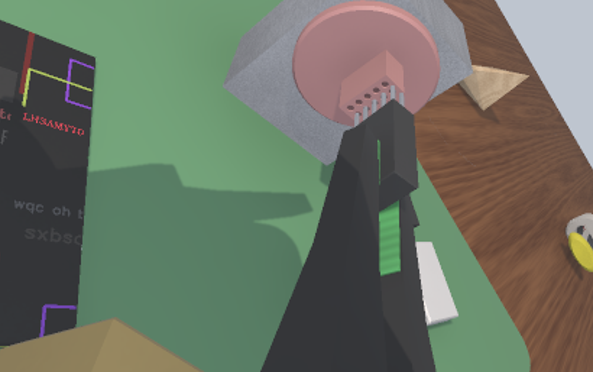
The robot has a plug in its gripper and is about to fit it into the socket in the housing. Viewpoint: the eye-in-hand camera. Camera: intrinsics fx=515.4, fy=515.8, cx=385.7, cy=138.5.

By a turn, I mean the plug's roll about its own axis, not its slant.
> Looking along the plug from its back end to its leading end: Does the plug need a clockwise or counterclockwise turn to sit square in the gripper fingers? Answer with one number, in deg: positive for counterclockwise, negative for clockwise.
-20
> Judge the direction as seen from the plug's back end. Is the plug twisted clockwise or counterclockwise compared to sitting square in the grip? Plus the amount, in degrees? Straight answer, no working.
20 degrees counterclockwise
